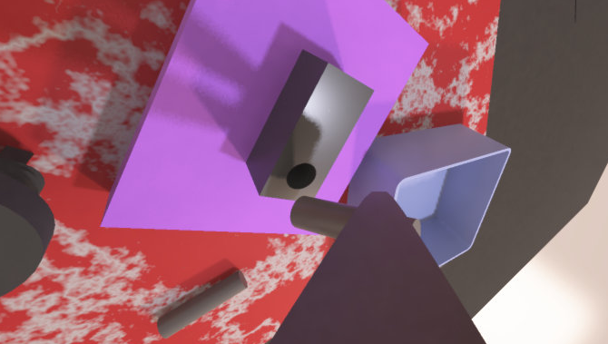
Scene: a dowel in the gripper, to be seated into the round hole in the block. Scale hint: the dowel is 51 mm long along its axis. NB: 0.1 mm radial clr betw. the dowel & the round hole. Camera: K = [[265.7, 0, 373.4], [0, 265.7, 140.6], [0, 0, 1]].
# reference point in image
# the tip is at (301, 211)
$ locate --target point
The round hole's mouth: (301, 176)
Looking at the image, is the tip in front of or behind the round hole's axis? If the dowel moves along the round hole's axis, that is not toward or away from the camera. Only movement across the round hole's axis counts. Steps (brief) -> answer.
Tip at (301, 211), round hole at (301, 176)
Gap along the axis ≈ 12.1 mm
Pushed straight in, it lands at (292, 195)
Its miss has a component of 11.5 px away from the viewer
Scale that way ≈ 1.63 px/mm
Offset = 11.5 / 1.63 = 7.1 mm
So: behind
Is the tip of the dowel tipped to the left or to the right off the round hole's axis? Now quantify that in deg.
left, 33°
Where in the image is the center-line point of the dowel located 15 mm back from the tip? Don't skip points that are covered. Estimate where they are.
(329, 218)
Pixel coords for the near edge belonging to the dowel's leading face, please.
(294, 201)
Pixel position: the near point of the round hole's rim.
(295, 165)
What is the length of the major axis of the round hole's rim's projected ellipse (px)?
32 px
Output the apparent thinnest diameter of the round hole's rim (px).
24 px
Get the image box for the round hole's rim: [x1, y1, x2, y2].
[286, 163, 316, 189]
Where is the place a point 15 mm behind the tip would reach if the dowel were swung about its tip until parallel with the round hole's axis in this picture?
(315, 235)
